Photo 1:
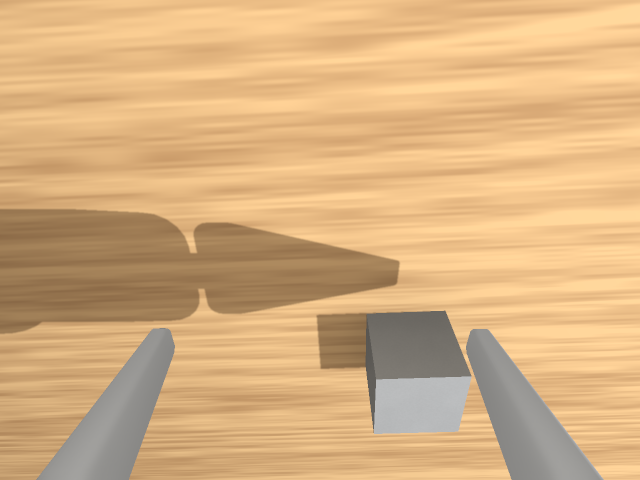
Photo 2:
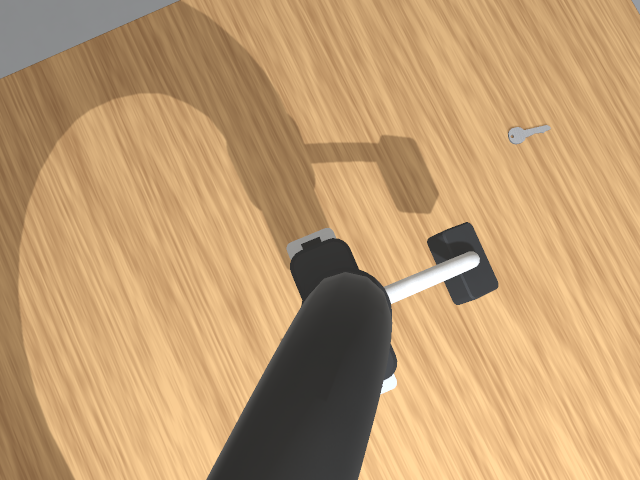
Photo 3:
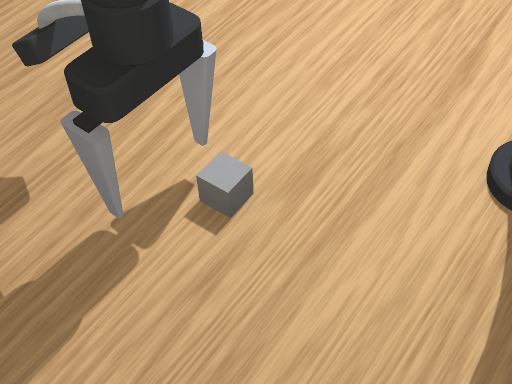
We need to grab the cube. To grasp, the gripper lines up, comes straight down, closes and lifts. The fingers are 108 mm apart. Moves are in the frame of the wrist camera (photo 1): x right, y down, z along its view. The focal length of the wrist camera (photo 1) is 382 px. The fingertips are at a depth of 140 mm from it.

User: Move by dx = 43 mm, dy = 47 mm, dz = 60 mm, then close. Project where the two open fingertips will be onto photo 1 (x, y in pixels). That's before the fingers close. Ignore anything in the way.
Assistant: (299, 398) and (506, 398)

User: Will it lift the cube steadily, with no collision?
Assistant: No.
